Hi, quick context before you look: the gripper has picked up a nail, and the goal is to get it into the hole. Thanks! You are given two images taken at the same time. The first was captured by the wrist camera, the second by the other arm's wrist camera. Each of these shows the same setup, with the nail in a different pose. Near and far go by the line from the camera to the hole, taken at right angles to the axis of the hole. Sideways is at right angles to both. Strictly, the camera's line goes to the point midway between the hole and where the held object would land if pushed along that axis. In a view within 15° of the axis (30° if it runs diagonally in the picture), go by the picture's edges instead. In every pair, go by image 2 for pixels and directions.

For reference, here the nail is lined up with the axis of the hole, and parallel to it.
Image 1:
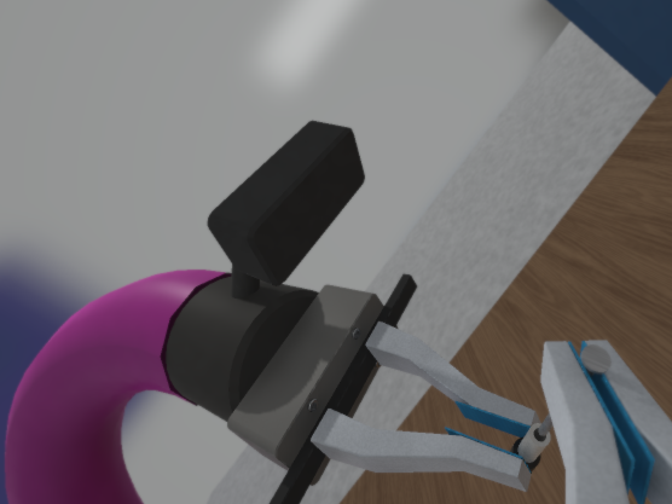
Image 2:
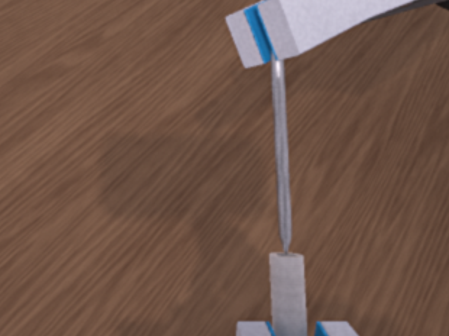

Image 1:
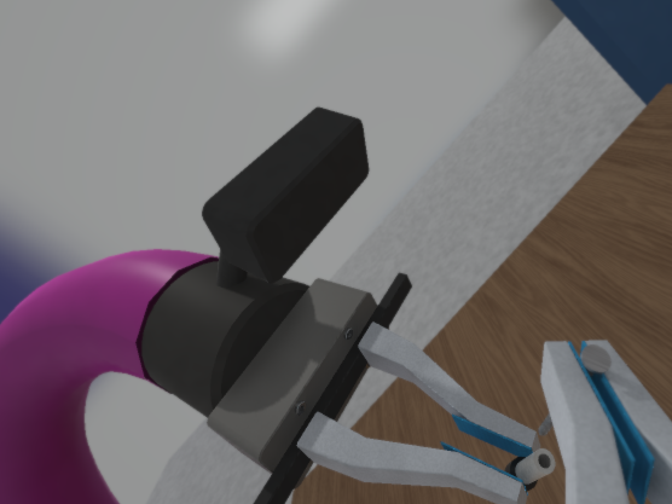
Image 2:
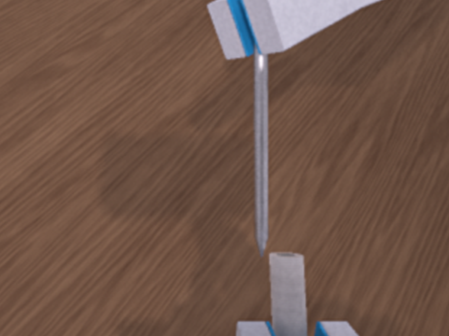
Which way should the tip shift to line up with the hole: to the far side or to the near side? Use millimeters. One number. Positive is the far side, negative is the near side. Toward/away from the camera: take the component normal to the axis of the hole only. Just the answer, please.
5

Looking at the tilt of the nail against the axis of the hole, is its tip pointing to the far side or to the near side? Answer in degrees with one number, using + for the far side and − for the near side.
5

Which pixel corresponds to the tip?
(261, 256)

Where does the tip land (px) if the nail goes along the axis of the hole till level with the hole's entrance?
(261, 257)

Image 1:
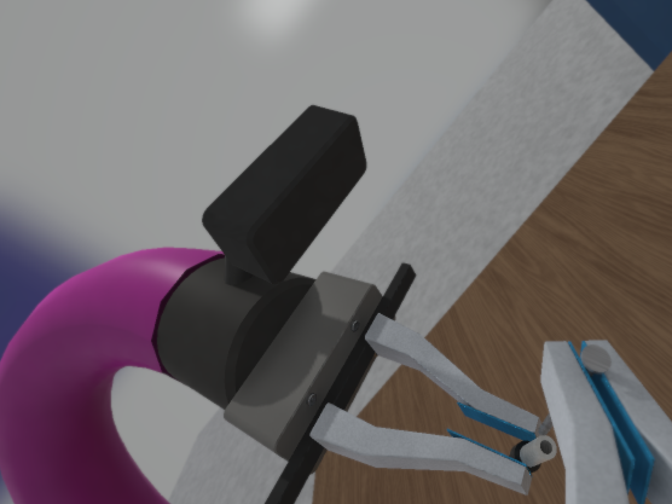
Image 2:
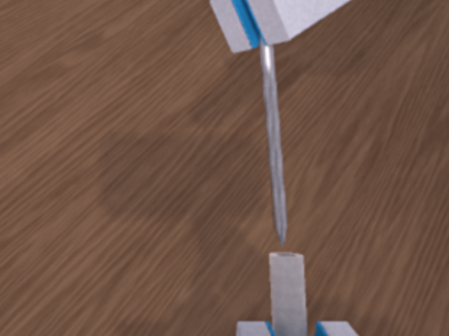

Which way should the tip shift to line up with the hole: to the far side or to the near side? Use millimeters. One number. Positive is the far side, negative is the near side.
3

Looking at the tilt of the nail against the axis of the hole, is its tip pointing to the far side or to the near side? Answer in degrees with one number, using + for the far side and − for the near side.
6

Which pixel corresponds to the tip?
(282, 246)

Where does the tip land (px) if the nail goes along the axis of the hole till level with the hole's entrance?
(282, 257)

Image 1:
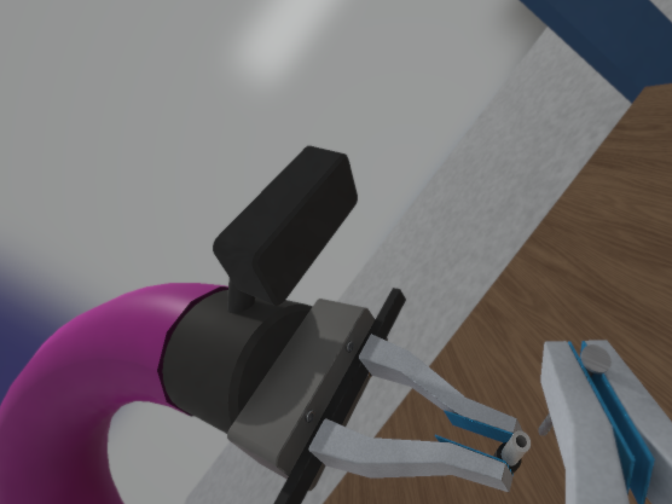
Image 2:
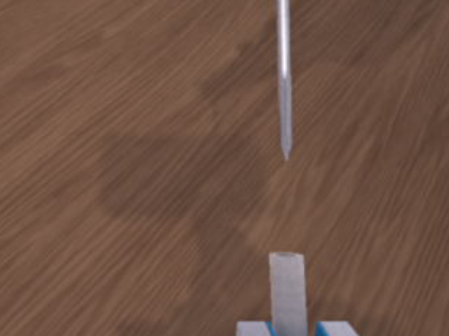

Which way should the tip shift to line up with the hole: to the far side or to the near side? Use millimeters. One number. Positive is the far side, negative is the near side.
-3

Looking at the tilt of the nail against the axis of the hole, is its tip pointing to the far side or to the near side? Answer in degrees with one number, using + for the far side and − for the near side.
2

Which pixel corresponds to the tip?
(285, 161)

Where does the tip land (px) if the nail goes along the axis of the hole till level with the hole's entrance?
(290, 253)

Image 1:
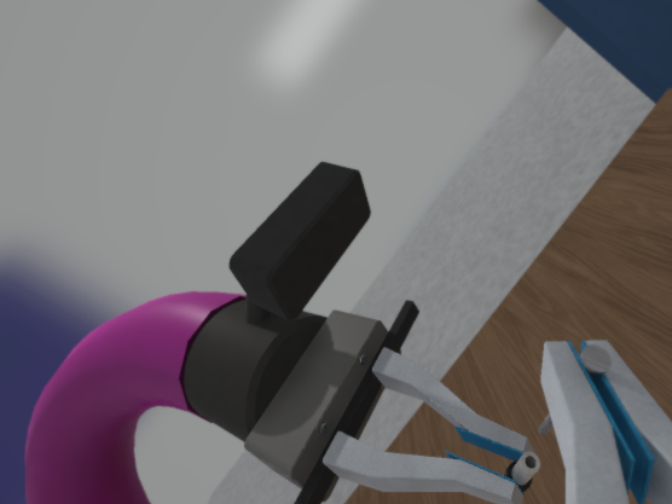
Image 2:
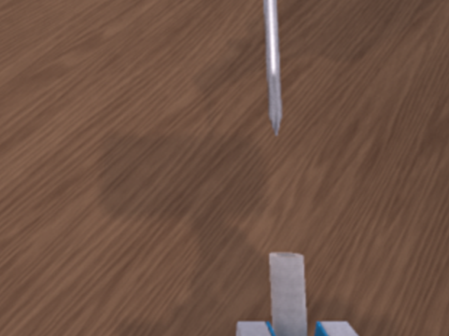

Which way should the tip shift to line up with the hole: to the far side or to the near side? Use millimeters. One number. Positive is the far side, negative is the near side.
3

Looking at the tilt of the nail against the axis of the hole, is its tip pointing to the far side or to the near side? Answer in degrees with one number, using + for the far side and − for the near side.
0

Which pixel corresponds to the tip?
(276, 135)

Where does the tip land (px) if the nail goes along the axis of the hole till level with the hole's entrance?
(281, 256)

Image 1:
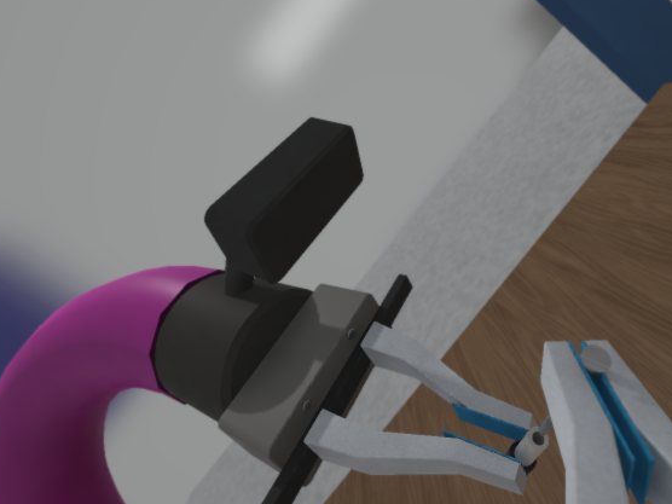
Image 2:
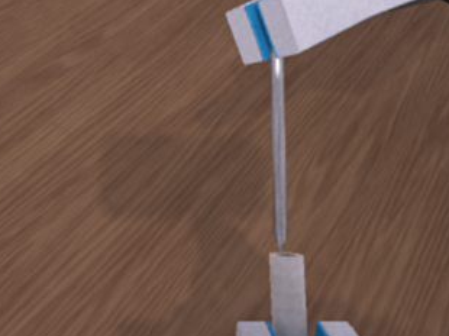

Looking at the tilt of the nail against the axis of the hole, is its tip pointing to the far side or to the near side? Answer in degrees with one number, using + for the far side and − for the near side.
1

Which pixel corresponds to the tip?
(280, 252)

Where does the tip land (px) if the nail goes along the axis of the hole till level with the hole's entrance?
(280, 254)
